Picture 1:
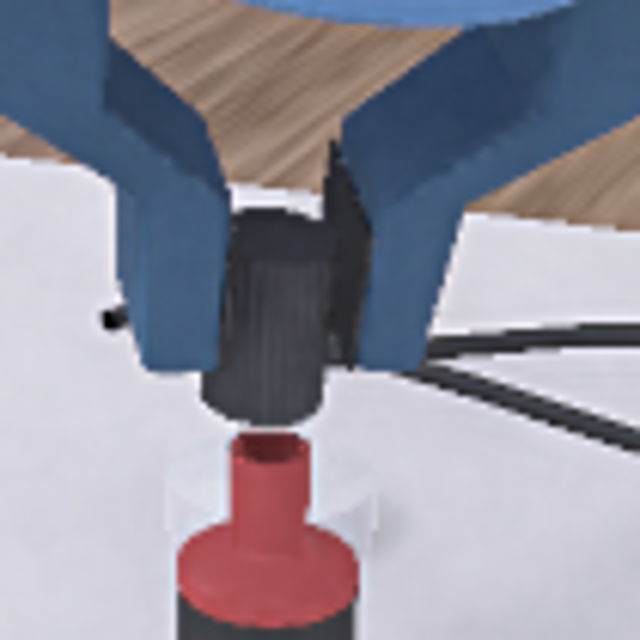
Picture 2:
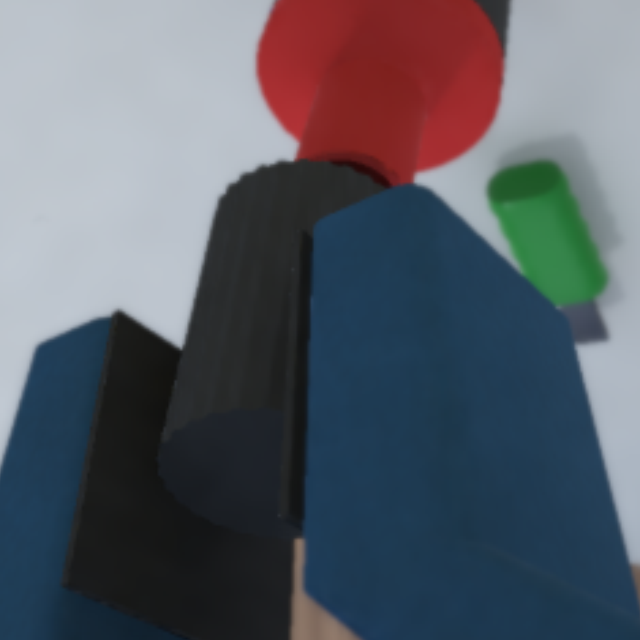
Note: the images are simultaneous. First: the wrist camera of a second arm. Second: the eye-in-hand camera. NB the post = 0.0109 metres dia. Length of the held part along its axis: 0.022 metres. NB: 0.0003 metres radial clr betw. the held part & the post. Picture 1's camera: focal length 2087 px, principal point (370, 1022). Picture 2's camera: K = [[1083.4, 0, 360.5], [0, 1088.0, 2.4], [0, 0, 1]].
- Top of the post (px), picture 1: (269, 445)
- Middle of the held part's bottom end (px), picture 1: (261, 396)
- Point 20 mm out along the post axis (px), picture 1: (272, 294)
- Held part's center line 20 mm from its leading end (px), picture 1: (274, 247)
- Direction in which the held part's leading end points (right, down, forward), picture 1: [-0.12, 0.71, 0.70]
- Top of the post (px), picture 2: (347, 198)
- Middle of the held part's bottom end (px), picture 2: (310, 229)
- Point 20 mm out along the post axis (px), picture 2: (298, 393)
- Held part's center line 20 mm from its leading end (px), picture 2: (279, 456)
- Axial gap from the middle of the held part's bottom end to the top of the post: 6 mm
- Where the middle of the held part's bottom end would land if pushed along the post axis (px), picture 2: (324, 181)
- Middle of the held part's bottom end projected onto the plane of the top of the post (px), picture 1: (260, 437)

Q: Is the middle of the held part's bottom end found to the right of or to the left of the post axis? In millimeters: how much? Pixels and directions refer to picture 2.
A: Left, 2 mm

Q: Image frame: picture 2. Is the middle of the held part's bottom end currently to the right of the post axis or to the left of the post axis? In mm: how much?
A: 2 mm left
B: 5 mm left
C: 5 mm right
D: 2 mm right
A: A

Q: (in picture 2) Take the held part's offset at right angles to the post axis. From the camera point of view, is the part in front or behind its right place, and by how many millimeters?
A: In front, 1 mm

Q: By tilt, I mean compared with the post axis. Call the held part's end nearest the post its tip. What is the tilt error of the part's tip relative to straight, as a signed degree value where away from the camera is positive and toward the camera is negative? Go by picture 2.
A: -1.6°

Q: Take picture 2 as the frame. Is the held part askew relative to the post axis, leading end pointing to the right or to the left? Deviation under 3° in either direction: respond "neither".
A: Left

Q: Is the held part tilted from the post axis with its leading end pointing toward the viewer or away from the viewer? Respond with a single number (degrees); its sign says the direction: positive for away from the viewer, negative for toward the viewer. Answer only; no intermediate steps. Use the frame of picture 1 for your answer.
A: 4.6

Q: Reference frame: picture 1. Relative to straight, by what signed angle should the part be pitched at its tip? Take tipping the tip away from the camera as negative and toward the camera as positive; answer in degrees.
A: +4.6°

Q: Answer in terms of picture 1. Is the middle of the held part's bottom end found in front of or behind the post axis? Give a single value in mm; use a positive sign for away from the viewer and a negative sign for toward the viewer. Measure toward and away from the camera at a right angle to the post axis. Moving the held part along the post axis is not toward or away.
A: 2

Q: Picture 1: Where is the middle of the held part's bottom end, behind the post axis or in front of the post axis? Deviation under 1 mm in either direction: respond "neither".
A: Behind
